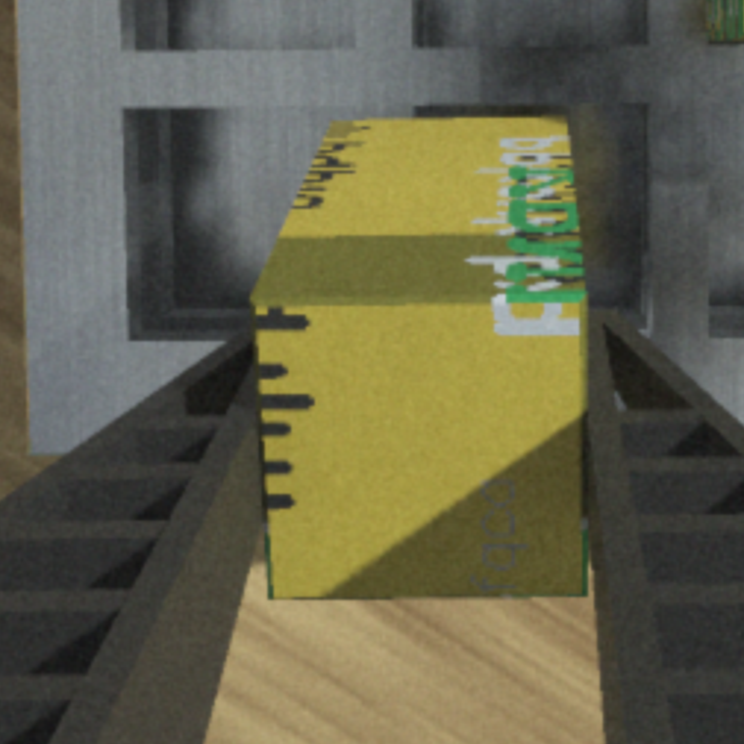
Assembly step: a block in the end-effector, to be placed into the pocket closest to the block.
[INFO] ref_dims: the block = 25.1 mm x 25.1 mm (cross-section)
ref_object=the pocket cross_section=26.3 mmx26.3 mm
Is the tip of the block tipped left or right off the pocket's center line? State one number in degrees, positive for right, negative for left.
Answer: -1
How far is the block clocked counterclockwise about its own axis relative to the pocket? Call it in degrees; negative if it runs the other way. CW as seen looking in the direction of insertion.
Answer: 0
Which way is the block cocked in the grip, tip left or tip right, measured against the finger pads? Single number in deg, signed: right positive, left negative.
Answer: 0
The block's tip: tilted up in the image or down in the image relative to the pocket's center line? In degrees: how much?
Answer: up, 11 degrees
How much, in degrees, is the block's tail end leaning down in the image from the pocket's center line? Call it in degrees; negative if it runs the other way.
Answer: 11
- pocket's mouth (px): (532, 222)
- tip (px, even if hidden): (452, 228)
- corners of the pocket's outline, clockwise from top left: (412, 105), (650, 102), (651, 338), (416, 339)
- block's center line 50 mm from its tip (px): (427, 415)
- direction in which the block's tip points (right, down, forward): [0.02, -0.26, 0.97]
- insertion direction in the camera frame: [0.04, -0.07, 1.00]
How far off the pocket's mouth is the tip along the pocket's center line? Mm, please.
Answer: Unclear from nearly end-on: about 0 to 10 mm. A look from the side would settle it.
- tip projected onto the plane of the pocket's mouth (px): (454, 225)
